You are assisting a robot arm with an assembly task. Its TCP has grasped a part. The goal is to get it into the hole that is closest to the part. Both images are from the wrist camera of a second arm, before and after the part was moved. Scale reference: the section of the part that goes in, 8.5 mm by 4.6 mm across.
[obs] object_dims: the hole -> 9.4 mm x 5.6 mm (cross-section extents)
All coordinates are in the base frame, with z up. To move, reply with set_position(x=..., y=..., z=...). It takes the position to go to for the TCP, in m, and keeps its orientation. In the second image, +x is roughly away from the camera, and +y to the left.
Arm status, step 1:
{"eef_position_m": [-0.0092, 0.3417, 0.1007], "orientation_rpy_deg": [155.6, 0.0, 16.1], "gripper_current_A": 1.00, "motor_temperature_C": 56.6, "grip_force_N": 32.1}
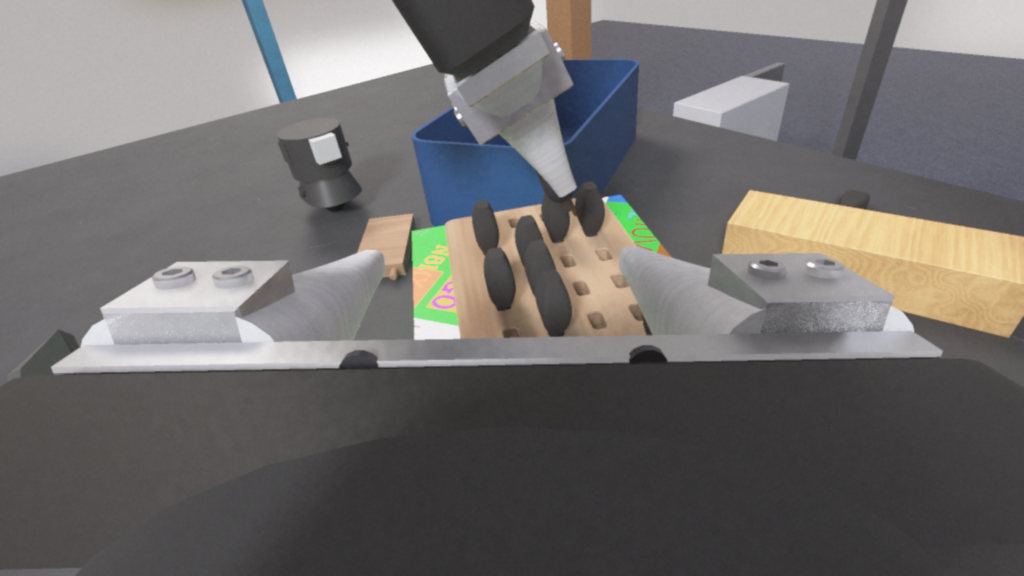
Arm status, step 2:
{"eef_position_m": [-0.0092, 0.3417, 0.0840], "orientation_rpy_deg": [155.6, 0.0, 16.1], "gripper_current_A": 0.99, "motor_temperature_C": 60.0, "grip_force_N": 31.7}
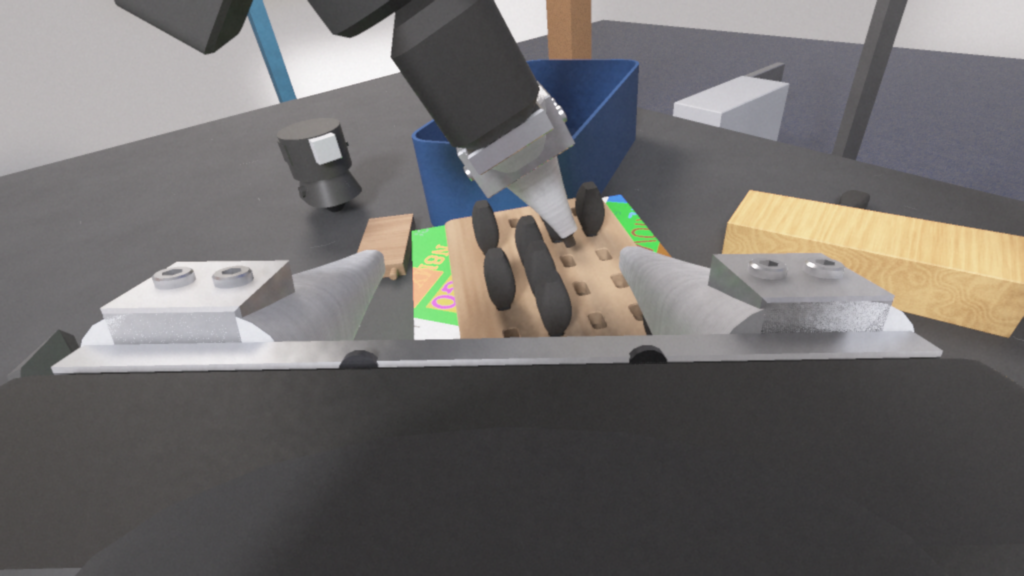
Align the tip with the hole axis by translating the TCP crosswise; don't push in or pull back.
set_position(x=-0.0064, y=0.3425, z=0.0840)
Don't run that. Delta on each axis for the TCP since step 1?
[0.0000, 0.0000, -0.0167]
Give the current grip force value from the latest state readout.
31.7 N
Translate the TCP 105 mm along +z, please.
set_position(x=-0.0092, y=0.3417, z=0.1890)
